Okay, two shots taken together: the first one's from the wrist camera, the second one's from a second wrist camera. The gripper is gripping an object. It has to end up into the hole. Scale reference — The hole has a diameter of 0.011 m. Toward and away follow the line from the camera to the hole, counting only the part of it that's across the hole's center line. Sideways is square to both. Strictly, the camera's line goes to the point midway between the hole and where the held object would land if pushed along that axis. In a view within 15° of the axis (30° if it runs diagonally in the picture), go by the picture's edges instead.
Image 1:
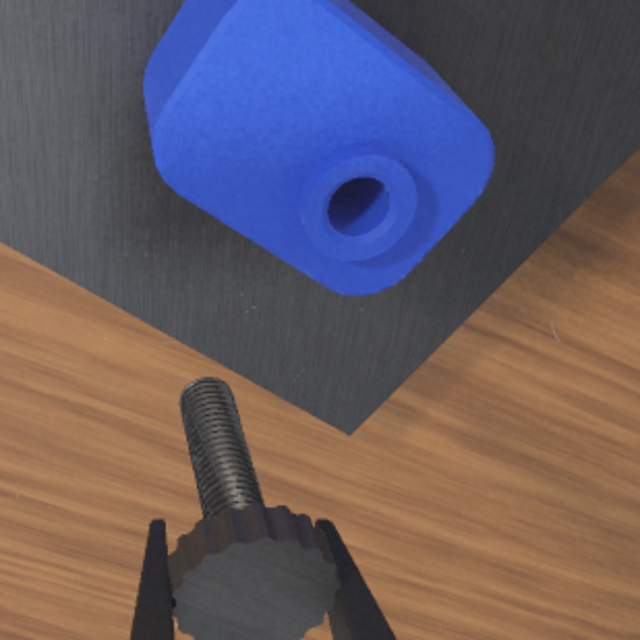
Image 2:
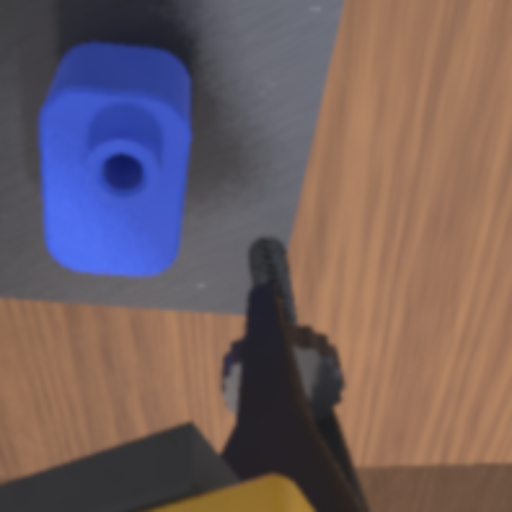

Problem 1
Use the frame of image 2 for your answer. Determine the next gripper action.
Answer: Tilt the object's tail end 2.1 degrees further from the camera, pivoting on its leading end. Shift the object 37 mm to the left and 12 mm nearer to the camera. Then slide it straight in.
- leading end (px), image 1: [205, 398]
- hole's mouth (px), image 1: [360, 210]
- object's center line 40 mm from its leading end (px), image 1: [245, 556]
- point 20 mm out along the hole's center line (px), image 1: [389, 264]
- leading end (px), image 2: [266, 252]
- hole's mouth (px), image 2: [122, 174]
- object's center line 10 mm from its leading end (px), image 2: [269, 275]
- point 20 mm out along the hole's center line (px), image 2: [115, 217]
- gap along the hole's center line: 18 mm
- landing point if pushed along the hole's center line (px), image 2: [261, 213]
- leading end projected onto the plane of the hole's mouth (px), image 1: [196, 345]
